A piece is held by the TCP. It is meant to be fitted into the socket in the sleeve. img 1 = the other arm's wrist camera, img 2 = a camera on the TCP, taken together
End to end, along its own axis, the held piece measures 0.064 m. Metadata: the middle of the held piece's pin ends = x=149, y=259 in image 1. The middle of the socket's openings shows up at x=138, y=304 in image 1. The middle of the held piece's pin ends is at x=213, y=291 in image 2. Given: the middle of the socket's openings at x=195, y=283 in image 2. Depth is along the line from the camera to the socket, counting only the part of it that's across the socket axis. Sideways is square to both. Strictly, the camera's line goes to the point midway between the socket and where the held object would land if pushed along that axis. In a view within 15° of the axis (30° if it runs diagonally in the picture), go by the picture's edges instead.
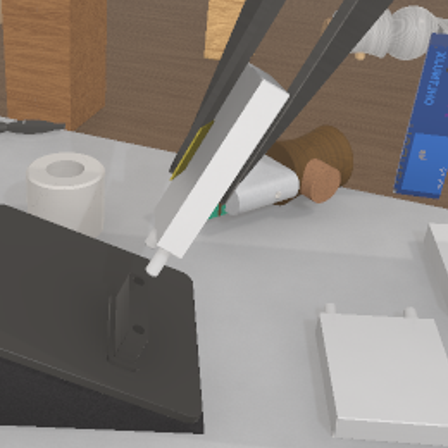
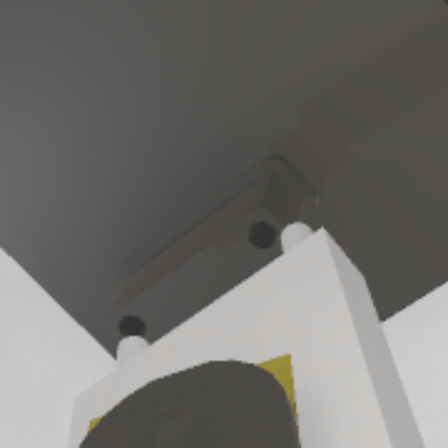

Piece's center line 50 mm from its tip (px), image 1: x=238, y=121
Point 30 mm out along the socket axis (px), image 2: x=142, y=427
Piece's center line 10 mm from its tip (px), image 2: x=217, y=336
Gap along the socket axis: 11.9 mm
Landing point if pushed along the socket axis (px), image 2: x=229, y=244
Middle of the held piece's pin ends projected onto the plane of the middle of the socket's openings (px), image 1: x=134, y=287
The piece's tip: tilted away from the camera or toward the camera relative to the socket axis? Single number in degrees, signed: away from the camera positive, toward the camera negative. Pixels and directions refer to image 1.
-13
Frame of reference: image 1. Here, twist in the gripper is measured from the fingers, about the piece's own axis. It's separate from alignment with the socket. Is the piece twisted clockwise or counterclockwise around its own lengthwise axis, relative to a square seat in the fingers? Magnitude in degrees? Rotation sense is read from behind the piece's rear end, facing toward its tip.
Counterclockwise, 15°
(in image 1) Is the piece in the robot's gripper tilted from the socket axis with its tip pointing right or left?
Left
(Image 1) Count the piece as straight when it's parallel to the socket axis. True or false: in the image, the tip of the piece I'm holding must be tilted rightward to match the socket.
True
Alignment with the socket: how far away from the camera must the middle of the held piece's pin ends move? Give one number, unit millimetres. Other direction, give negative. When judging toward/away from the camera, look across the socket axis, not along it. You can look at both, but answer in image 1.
-7.9
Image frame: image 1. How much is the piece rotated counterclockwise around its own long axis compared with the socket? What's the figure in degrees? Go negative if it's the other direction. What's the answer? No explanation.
-6
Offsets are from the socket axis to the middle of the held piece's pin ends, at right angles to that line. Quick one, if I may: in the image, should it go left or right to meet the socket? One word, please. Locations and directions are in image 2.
left
